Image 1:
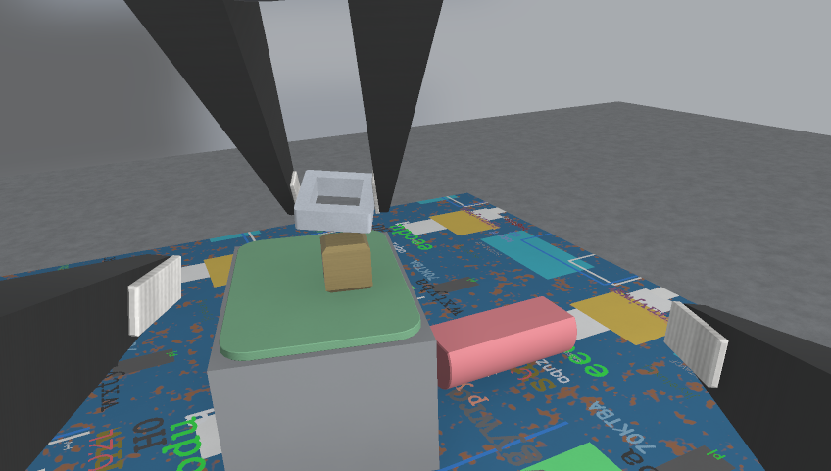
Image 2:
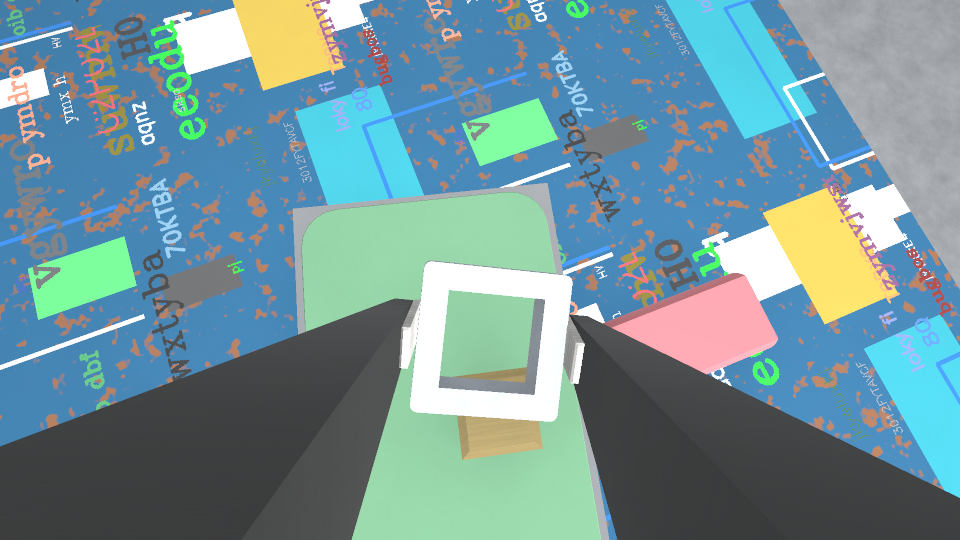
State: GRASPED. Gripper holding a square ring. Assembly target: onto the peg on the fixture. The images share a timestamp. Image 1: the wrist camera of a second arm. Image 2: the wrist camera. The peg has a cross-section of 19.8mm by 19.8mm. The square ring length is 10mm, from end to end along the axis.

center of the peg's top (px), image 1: [344, 238]
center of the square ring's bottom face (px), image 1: [337, 210]
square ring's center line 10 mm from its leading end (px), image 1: [337, 191]
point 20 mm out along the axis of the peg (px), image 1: [340, 193]
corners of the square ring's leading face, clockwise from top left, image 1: [307, 188], [376, 192], [371, 233], [294, 229]
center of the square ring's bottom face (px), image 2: [486, 335]
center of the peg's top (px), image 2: [497, 412]
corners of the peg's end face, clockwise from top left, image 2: [461, 383], [525, 375], [534, 441], [469, 451]
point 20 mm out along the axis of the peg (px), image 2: [505, 415]
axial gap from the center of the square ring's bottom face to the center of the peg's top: 7.1 mm
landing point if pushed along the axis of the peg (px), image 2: [484, 338]
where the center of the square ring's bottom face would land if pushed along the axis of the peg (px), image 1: [338, 224]

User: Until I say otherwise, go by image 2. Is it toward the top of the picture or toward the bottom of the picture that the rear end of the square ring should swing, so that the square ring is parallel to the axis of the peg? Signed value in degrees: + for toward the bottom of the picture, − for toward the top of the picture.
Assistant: -17

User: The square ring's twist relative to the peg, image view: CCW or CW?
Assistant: CW

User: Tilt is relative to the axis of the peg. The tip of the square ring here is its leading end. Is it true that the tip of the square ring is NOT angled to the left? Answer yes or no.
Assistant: no

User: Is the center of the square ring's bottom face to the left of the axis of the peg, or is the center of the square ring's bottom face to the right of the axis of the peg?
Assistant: left

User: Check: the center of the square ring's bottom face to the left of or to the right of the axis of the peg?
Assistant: left

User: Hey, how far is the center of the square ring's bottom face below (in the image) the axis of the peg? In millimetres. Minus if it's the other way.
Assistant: -17.9

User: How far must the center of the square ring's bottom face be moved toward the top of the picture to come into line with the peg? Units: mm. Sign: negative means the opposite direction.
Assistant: -17.9
